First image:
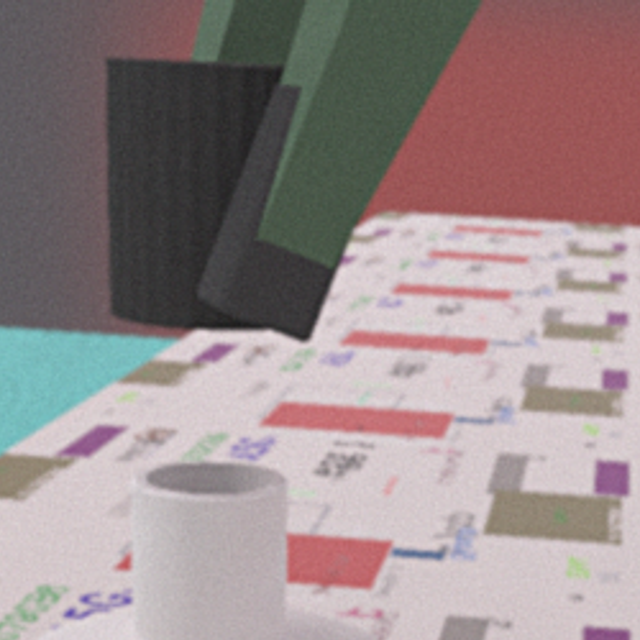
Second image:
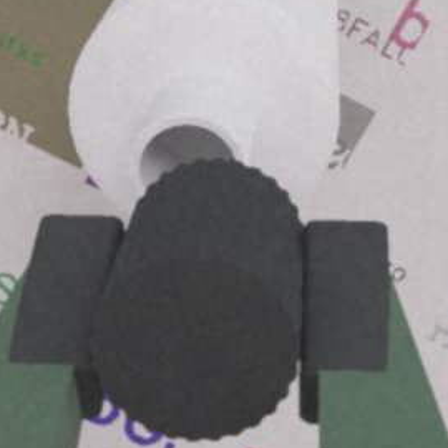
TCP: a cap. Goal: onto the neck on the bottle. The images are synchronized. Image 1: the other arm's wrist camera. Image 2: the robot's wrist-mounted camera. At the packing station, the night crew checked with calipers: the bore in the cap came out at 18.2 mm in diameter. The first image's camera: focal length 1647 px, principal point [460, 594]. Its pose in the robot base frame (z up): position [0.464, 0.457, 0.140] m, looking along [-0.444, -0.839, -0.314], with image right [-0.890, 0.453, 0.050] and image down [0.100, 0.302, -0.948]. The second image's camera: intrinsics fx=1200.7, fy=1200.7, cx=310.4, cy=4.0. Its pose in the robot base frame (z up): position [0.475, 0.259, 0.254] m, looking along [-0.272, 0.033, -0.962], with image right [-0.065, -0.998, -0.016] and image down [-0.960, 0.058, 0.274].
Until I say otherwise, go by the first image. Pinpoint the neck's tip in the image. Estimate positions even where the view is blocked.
[210, 478]
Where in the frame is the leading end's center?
[216, 314]
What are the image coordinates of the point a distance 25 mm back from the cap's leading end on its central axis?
[216, 82]
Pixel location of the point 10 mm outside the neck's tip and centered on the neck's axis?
[210, 390]
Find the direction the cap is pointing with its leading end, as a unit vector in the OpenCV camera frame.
[-0.05, 0.95, 0.31]
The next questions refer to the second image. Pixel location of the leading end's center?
[216, 239]
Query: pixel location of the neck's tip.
[188, 170]
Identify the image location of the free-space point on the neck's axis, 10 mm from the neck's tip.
[179, 199]
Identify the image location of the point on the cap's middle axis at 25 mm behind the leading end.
[196, 341]
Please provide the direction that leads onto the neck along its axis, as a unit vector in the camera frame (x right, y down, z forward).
[0.02, -0.27, 0.96]
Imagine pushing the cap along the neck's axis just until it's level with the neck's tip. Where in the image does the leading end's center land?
[227, 184]
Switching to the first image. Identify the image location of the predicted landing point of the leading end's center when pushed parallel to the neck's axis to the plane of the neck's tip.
[215, 464]
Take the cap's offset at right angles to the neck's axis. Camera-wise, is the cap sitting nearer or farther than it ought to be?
farther
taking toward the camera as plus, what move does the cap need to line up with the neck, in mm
+6 mm
